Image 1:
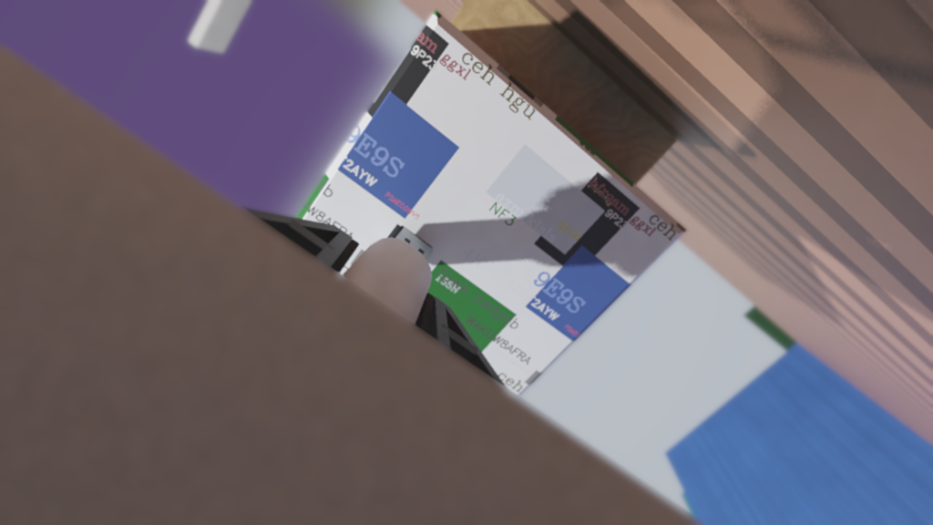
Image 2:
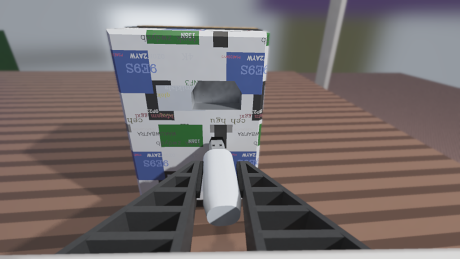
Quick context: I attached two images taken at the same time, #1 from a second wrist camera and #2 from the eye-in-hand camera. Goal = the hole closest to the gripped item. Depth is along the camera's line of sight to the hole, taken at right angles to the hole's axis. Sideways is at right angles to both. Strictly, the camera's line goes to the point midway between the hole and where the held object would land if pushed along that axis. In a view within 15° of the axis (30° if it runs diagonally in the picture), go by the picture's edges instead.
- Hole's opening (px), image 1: [407, 249]
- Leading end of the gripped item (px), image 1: [409, 250]
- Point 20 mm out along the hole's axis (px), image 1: [393, 286]
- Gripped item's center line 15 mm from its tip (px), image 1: [393, 274]
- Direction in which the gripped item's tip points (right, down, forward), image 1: [0.06, -0.31, 0.95]
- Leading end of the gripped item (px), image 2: [216, 146]
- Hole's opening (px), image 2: [217, 142]
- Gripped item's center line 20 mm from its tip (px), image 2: [218, 168]
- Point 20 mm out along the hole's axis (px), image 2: [216, 165]
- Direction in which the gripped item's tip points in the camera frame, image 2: [-0.12, -0.42, 0.90]
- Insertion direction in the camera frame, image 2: [-0.04, -0.43, 0.90]
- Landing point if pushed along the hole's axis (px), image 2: [216, 144]
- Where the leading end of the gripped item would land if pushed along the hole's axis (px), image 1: [410, 247]
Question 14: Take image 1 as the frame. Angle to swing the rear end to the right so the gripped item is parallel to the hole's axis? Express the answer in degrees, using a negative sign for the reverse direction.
+4
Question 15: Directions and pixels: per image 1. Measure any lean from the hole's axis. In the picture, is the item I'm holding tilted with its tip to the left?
No
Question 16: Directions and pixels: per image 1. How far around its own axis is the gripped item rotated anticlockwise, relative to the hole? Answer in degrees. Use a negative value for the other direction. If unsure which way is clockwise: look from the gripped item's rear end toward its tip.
-1
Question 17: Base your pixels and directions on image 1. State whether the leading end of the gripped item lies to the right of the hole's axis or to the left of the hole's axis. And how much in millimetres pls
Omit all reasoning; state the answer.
0.4 mm right
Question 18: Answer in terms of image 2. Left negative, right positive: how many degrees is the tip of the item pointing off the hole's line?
-4°
